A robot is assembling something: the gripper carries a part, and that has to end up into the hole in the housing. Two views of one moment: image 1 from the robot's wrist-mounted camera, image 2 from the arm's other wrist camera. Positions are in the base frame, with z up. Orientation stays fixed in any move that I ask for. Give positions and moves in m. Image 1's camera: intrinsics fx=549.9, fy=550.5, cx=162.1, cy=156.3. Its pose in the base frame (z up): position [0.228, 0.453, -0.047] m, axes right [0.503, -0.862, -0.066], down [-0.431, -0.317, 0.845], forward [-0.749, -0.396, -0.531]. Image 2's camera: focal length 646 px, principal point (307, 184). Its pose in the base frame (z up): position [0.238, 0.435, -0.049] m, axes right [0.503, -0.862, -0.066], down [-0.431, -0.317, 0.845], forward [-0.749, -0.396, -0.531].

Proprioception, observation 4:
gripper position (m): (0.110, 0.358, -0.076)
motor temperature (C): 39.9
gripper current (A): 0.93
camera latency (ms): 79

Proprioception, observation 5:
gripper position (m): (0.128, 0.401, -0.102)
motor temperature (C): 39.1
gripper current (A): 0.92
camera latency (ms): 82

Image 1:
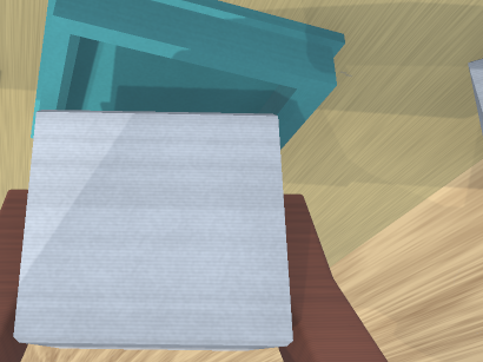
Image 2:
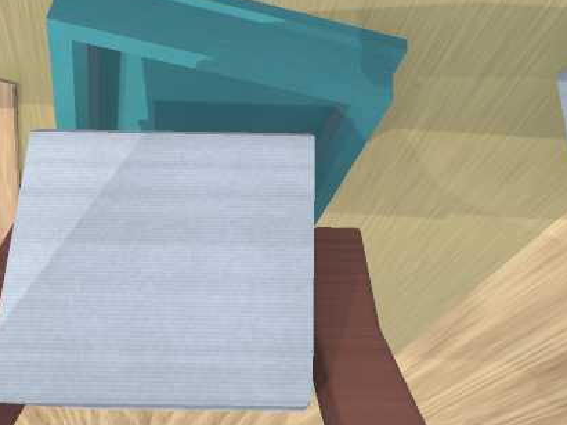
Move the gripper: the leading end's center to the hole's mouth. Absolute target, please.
(0.127, 0.400, -0.109)
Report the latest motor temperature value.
39.1 C
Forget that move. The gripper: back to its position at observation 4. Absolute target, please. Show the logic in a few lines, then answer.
Now at (0.128, 0.401, -0.102)
Move by (-0.018, -0.043, 0.026)
x: 0.128 - 0.018 = 0.110
y: 0.401 - 0.043 = 0.358
z: -0.102 + 0.026 = -0.076
So: (0.110, 0.358, -0.076)
